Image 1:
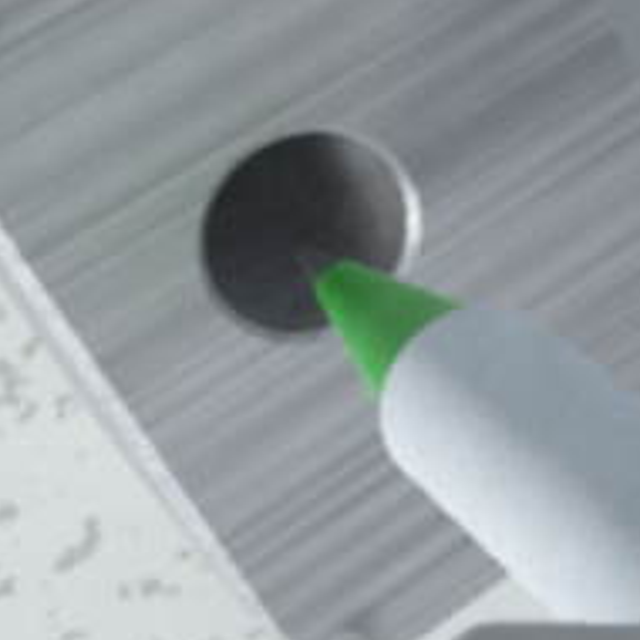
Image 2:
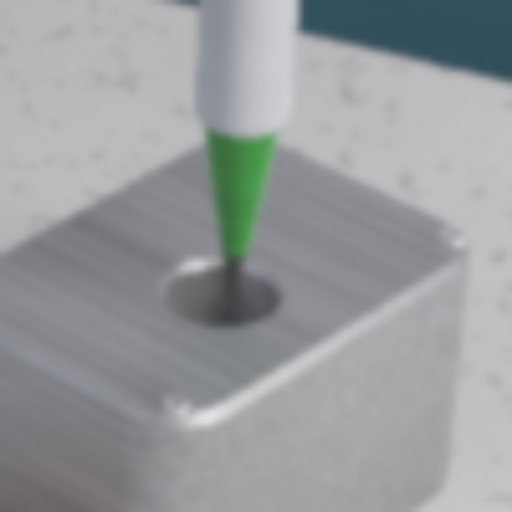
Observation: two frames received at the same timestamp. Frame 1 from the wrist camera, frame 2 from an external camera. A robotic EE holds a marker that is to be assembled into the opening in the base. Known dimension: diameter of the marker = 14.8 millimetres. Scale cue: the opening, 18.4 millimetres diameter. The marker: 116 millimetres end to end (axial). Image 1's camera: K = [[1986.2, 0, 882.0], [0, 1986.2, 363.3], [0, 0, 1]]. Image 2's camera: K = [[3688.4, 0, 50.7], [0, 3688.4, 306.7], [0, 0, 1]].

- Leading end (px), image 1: (306, 255)
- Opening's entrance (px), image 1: (312, 236)
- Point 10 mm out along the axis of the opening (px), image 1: (357, 274)
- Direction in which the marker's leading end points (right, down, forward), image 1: [-0.59, -0.36, 0.73]
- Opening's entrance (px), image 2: (221, 293)
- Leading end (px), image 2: (232, 292)
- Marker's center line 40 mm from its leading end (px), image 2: (244, 73)
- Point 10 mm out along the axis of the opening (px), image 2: (224, 239)
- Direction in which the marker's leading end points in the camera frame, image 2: [-0.02, 0.84, 0.54]
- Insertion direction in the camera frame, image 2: [-0.02, 0.84, 0.54]
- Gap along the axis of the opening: 0 mm
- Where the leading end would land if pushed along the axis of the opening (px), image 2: (232, 293)
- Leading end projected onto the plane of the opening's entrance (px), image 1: (305, 254)

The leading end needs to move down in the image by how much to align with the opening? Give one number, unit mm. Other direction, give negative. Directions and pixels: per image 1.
-1

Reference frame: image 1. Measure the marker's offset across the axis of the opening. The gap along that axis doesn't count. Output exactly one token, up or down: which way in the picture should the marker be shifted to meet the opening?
up
